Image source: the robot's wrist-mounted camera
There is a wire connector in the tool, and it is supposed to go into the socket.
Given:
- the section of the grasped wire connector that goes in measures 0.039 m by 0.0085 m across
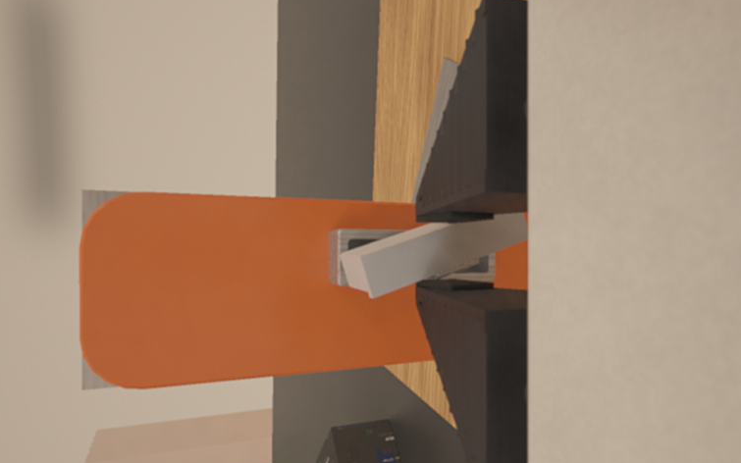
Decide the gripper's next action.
Twist the wire connector 18° clockwise, as seen from its rear end. Shift the wire connector 2.8 mm toward the bottom of the picture and 2.3 mm away from the viewer. Then guide it straight in.
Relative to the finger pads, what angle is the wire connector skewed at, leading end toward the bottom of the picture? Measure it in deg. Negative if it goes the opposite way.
-1
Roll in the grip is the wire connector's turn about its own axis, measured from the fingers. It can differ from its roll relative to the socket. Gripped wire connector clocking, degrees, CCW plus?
+18°
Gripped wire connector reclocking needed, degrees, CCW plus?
-18°
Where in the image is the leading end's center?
[416, 245]
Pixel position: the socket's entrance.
[422, 256]
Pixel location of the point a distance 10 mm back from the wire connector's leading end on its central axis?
[434, 246]
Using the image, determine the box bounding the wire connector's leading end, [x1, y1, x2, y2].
[338, 207, 485, 288]
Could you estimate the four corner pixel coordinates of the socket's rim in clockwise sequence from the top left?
[348, 238], [488, 240], [488, 272], [347, 275]
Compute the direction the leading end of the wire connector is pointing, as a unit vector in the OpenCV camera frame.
[-0.41, -0.02, 0.91]
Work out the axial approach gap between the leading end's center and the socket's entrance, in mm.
1.0 mm
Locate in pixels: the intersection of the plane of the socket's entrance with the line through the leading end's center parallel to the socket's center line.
[414, 245]
